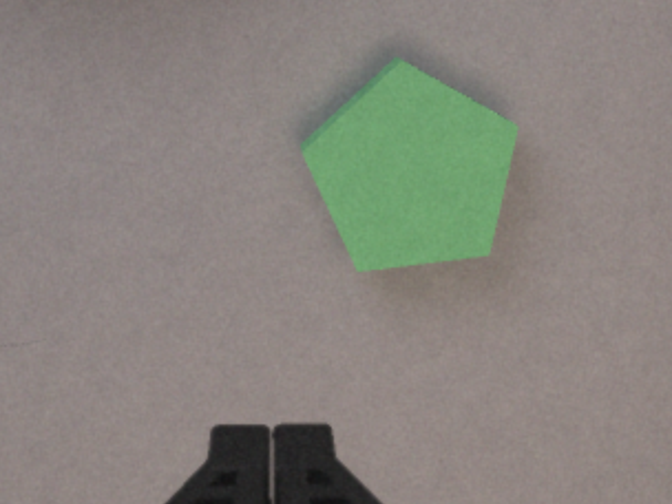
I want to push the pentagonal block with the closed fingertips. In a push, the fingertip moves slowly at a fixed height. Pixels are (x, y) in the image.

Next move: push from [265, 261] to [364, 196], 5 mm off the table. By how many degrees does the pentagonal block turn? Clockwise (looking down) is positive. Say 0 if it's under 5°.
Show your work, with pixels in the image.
In the image, it goes mostly right.
The center of mass is at [410, 169].
The push's line passes through the center of mass.
Pushing right, through the center of mass, slides it with almost no turn.
Answer: 0
